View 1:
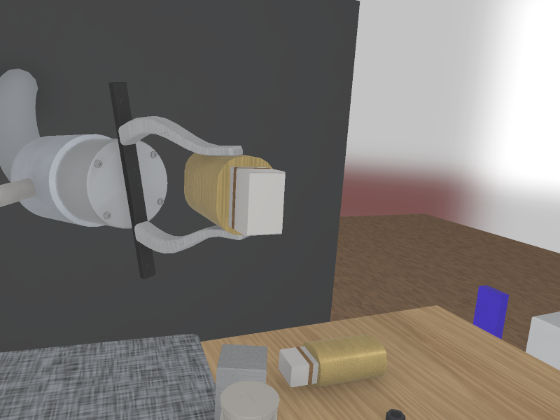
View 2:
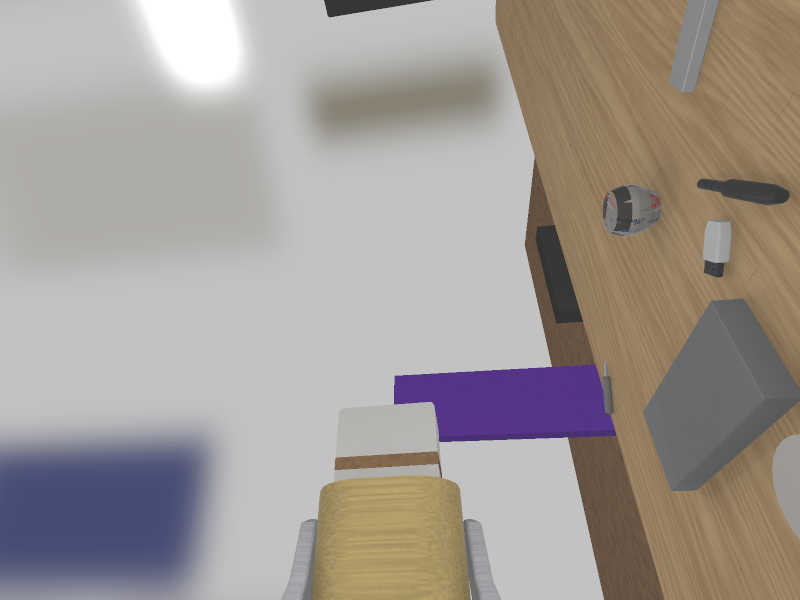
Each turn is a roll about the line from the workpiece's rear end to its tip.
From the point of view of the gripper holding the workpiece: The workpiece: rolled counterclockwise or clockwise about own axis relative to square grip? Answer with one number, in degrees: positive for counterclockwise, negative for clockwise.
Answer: 9
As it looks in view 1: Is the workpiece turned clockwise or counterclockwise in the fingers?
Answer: Clockwise
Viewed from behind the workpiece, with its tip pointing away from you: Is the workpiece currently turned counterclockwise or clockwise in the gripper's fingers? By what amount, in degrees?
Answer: Counterclockwise, 9°
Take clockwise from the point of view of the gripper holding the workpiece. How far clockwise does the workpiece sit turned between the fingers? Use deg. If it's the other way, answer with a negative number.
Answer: -9
